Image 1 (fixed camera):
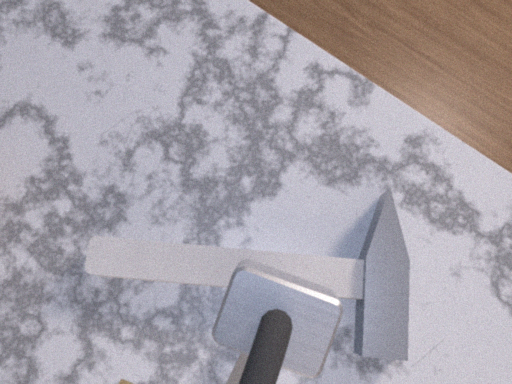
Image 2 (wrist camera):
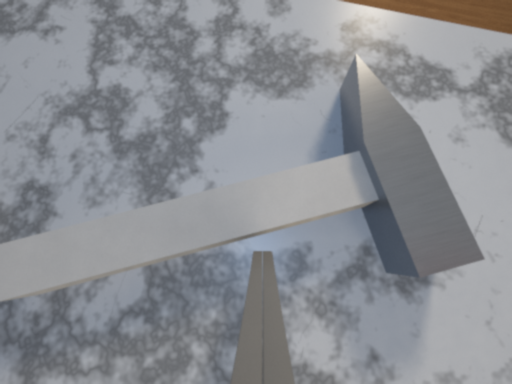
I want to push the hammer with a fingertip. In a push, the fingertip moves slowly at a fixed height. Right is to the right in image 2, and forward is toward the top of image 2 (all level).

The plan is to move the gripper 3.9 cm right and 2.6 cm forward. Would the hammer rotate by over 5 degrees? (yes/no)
yes

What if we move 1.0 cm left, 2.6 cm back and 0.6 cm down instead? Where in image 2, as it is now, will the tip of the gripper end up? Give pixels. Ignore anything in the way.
(243, 306)

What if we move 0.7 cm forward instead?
(262, 243)

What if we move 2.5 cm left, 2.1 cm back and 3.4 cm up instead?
(195, 315)

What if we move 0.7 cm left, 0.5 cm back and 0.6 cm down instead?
(249, 266)

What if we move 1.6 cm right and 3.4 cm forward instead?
(290, 193)

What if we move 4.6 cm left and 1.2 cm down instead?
(181, 256)
